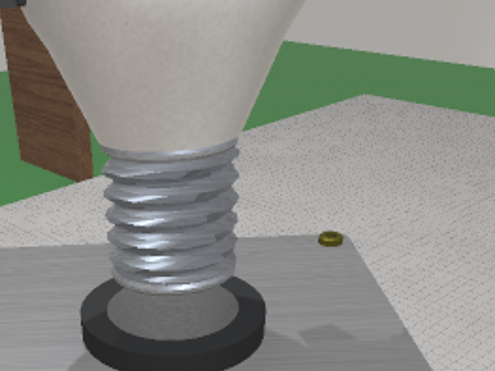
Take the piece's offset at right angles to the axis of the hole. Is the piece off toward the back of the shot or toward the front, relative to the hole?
Toward the back
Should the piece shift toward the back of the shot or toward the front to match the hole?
Toward the front
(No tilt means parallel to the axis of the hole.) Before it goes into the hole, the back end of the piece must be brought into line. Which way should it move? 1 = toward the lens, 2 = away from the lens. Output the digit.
1
